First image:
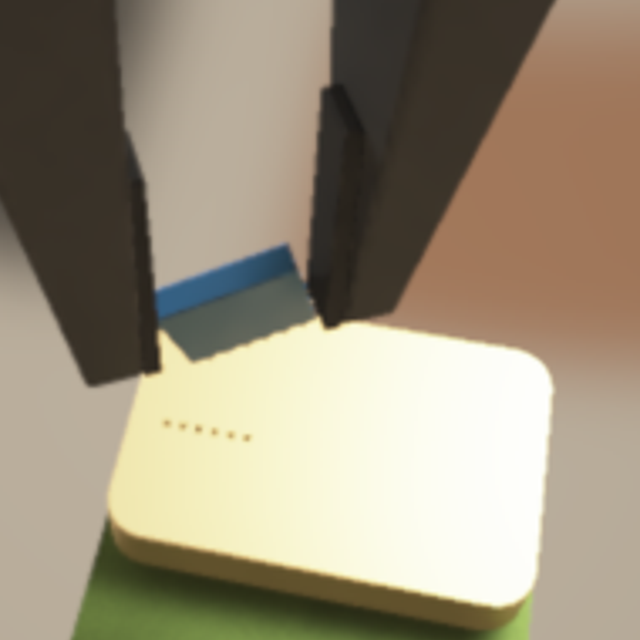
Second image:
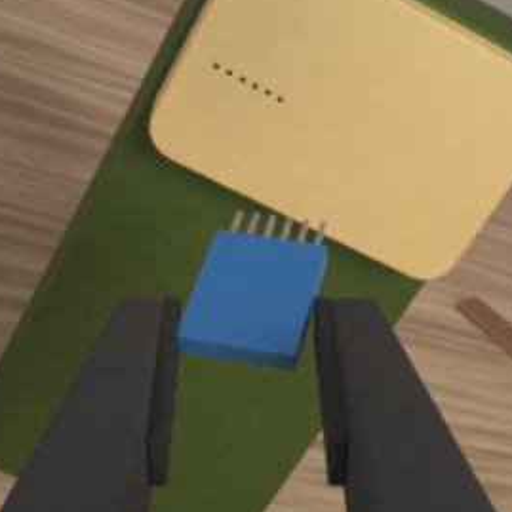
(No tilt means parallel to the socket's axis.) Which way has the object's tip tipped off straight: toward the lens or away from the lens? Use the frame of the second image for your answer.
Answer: Toward the lens, by 16°.

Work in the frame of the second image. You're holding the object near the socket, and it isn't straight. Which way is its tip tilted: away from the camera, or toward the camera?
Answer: toward

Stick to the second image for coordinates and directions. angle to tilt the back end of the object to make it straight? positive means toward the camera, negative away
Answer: +16°

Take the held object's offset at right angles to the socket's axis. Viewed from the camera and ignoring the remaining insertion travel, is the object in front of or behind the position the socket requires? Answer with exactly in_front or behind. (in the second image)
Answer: behind

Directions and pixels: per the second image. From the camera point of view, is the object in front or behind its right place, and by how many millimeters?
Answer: Behind, 9 mm

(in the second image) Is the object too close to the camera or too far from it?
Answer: Too far

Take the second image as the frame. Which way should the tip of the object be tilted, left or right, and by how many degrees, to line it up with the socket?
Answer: Left, 15 degrees

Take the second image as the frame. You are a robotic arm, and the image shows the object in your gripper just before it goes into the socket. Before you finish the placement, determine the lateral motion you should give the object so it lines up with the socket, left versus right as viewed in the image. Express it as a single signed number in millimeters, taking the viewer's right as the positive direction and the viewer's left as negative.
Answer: -5 mm

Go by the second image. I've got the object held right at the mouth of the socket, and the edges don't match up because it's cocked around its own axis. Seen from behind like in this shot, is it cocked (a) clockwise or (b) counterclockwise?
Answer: b

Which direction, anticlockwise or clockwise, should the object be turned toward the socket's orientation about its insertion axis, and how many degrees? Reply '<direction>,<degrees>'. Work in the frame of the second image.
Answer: clockwise,28
